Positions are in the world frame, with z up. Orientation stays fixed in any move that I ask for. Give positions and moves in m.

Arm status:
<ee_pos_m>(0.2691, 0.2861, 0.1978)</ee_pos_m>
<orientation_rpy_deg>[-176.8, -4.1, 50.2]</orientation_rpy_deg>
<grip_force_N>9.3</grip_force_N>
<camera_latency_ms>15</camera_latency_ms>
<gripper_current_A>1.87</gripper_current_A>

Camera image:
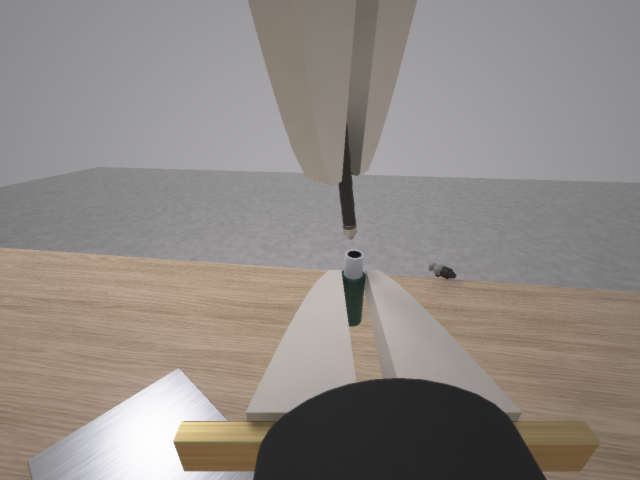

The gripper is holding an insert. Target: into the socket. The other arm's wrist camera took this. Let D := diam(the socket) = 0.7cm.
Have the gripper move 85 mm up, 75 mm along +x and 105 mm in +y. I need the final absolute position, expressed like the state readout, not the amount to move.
(0.3441, 0.3911, 0.2828)
